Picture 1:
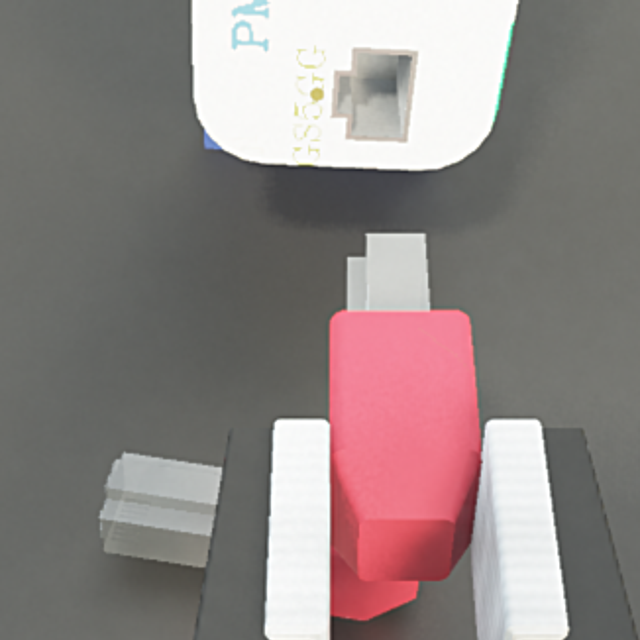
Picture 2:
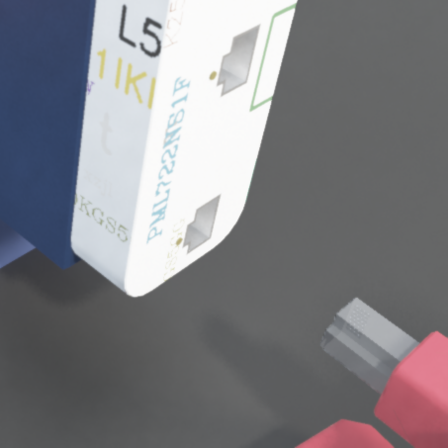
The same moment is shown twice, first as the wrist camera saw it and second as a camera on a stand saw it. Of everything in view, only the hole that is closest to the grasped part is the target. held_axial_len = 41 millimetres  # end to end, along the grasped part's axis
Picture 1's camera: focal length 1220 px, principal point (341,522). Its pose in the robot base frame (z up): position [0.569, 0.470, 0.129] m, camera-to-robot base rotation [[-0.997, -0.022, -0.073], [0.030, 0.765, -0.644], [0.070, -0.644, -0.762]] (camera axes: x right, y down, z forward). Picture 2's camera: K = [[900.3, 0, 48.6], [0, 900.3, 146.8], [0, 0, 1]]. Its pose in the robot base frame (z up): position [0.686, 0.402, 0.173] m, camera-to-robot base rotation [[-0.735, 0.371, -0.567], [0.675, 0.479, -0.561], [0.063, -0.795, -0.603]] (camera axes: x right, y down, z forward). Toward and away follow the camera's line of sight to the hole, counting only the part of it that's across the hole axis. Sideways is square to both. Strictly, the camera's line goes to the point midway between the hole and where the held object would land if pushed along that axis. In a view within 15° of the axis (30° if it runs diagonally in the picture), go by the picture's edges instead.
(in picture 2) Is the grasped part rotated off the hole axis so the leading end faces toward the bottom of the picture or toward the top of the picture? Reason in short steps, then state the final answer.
Leading end at (338,323)
20 mm back along its center line: (426,389)
If it were straight, that would be at (428,385)
The difference has a component of 4.8 px toward the bottom of the picture
At about 5.27 px/mm, that's 4.8 / 5.27 = 0.9 mm
Its back end leans asin(0.9 / 20) = 3° that way, so its leading end points toward the top of the picture
Answer: up

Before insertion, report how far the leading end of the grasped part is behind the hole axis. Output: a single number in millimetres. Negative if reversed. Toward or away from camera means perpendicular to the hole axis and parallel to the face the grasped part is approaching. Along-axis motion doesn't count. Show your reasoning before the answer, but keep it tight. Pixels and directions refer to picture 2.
Picture 2: leading end at (338,323), hole at (203,224)
Picture 1: leading end at (393,272), hole at (380,96)
Let g be the gap along the axis, d the offset away from picture 2's camera, and s the offset downward in picture 2
s ≈ 1.1 mm
In picture 2 it looks 33.2 mm out along the axis: 0.92 g + 0.4 d = 33.2
In picture 1 it looks -0.4 mm across the axis (right is positive): 0.57 d - 0.82 s = -0.4
Solving: g = 35.7 mm, d = 0.9 mm
Answer: 0.9
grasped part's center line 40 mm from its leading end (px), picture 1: (404,545)
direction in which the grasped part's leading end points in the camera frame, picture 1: [0.00, -0.79, 0.62]
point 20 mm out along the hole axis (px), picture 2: (276,274)
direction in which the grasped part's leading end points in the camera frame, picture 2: [-0.65, -0.52, 0.55]
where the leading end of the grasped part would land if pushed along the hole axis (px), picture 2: (202,229)
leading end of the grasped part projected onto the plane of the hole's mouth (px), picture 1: (378,105)

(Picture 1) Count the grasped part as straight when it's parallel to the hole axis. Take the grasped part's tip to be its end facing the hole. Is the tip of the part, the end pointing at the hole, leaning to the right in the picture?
Yes

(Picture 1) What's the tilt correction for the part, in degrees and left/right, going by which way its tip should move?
2° left
